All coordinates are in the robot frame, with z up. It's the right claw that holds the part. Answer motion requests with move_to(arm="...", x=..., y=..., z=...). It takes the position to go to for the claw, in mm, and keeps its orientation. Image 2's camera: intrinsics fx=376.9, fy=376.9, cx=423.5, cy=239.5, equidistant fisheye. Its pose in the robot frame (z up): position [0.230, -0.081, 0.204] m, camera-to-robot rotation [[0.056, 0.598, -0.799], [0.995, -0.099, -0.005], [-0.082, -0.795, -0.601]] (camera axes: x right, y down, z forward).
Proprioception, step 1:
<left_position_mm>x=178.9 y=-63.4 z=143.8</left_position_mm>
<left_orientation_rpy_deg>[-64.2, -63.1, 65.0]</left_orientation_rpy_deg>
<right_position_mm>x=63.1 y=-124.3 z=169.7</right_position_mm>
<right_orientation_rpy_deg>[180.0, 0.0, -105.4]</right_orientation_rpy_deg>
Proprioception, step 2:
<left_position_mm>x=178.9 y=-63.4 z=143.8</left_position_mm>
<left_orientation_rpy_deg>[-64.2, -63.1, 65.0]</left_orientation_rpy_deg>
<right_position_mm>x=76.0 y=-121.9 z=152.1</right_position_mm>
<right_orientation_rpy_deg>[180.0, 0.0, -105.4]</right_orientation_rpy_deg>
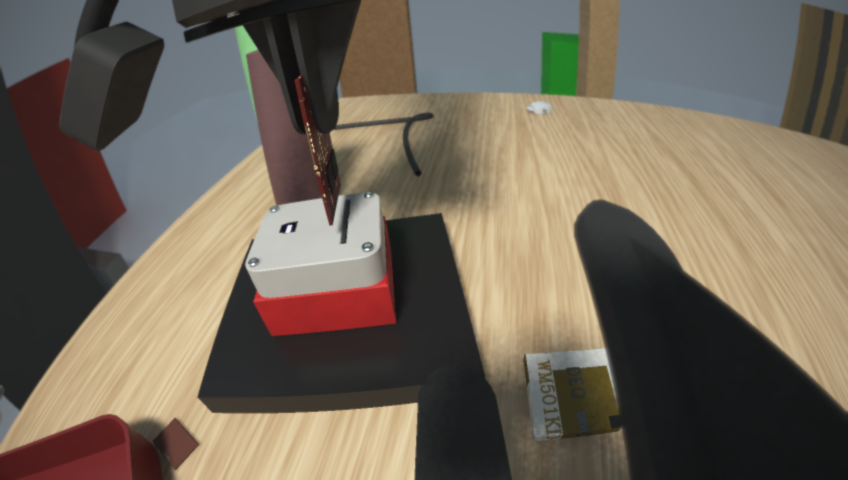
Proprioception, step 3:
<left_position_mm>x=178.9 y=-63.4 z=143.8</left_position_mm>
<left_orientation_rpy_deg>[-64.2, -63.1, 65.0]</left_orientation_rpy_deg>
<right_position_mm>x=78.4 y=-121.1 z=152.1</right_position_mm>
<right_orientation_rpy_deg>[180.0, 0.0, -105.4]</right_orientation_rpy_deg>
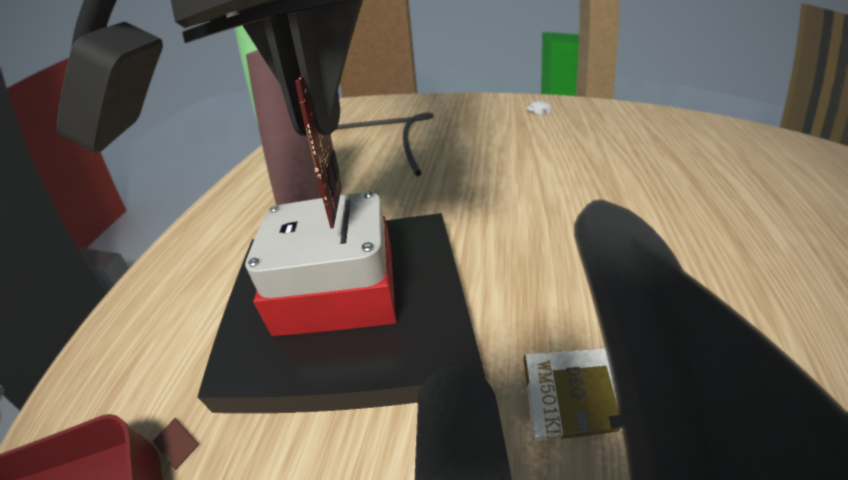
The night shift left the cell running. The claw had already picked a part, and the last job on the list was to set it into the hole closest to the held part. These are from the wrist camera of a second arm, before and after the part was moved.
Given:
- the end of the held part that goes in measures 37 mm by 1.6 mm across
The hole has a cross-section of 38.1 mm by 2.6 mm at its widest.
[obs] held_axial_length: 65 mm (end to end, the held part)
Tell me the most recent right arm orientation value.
[180.0, 0.0, -105.4]
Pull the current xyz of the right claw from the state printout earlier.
x=78.4 y=-121.1 z=152.1
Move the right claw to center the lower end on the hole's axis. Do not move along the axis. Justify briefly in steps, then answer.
Now at x=78.4 y=-121.1 z=152.1
Move by x=0.6 y=3.0 z=0.0
x: 78.4 + 0.6 = 79.0
y: -121.1 + 3.0 = -118.1
z: 152.1 + 0.0 = 152.1
=> move_to(arm="right", x=79.0, y=-118.1, z=152.1)
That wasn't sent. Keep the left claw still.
move_to(arm="left", x=178.9, y=-63.4, z=143.8)
